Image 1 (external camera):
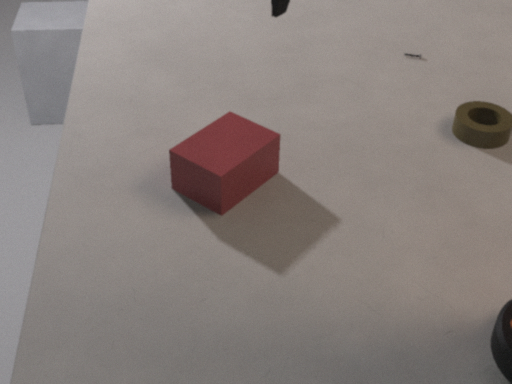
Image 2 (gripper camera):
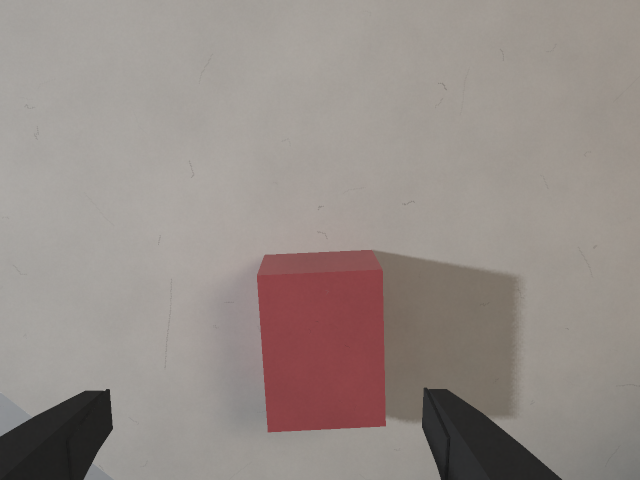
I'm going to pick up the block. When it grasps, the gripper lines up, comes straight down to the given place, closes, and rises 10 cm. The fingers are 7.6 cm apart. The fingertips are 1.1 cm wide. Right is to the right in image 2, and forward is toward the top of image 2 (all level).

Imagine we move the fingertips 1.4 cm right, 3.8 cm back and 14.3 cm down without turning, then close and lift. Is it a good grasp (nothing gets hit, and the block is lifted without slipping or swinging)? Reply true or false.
true

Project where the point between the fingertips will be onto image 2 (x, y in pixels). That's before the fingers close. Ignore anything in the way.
(316, 333)
